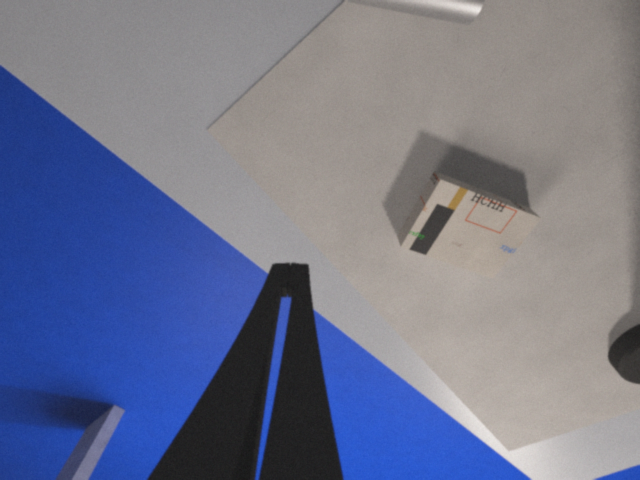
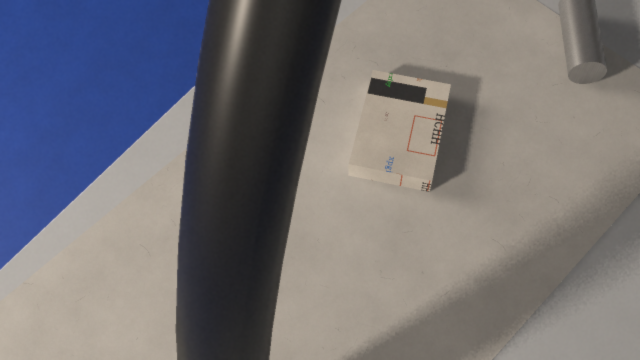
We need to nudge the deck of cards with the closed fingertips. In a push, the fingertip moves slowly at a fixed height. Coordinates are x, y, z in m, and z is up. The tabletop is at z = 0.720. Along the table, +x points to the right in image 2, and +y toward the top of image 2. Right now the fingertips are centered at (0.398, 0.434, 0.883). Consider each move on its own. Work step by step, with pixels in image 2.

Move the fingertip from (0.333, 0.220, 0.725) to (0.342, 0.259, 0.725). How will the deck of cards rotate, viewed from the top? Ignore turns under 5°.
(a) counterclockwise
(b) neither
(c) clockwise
Center of mass: (400, 129)
Path: (382, 204) to (392, 162)
Looking along the push, its line passes 0.001 m left of the center of mass.
That leaves almost no lever to turn it.
Answer: b

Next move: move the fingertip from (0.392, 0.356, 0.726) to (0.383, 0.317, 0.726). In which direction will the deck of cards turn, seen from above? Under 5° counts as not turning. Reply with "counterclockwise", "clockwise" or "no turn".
Center of mass: (400, 129)
Path: (443, 67) to (436, 103)
Looking along the push, its line passes 0.025 m left of the center of mass.
Pushing on the left turns it clockwise.
Answer: clockwise
